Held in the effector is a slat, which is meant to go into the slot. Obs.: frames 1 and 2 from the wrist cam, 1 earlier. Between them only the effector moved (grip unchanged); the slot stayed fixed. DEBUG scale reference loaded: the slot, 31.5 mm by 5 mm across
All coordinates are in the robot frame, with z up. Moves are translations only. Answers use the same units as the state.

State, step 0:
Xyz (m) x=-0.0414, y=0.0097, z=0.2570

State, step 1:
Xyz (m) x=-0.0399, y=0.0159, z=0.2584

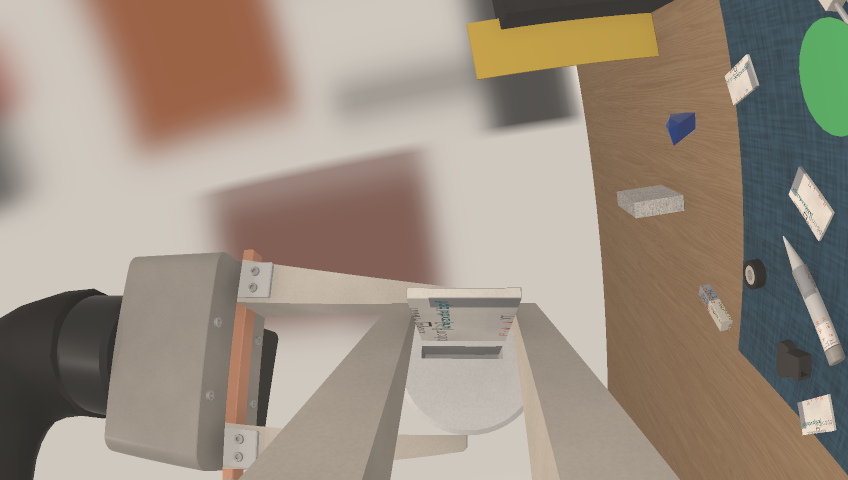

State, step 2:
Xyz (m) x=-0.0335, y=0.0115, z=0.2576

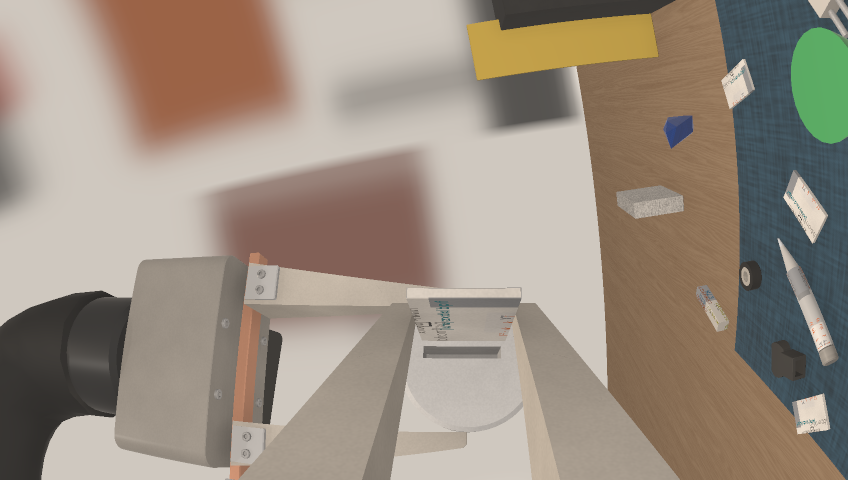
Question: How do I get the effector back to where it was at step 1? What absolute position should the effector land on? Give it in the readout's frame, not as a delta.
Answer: x=-0.0399, y=0.0159, z=0.2584
